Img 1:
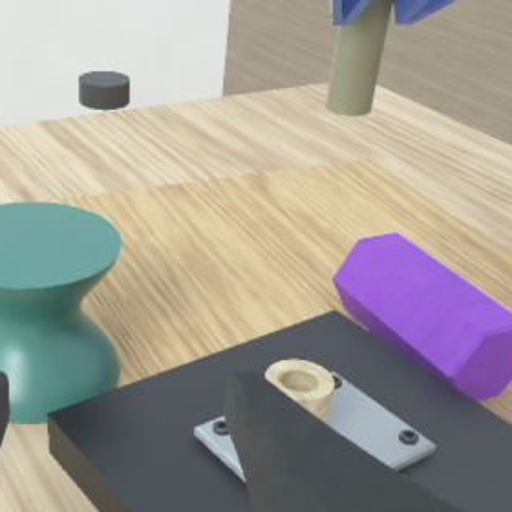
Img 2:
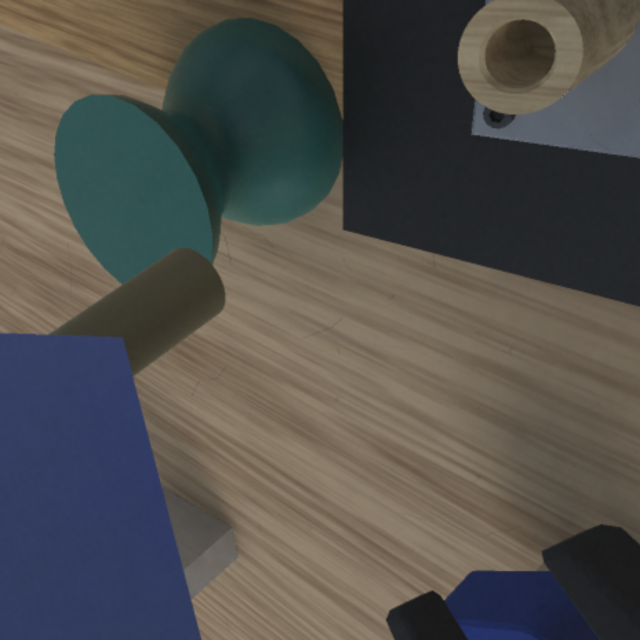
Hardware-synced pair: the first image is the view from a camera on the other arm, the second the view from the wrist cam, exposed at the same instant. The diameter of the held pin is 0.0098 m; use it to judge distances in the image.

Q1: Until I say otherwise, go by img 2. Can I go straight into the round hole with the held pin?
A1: Yes. It's lined up and straight, so guide it straight in.
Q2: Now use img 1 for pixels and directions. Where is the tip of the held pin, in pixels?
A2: (348, 108)
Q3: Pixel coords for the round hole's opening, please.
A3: (299, 379)
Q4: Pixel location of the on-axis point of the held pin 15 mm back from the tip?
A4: (361, 34)
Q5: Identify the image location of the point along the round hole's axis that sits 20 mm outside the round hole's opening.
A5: (310, 315)
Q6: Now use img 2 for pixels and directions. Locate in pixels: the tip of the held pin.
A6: (195, 282)
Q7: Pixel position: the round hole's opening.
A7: (516, 56)
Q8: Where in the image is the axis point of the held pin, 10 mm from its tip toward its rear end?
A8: (137, 323)
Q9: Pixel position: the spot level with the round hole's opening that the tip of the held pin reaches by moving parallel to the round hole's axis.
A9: (516, 56)
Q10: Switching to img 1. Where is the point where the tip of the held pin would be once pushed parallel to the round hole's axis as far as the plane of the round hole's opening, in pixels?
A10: (299, 379)
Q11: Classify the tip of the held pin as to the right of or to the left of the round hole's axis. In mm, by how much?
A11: 0.0 mm
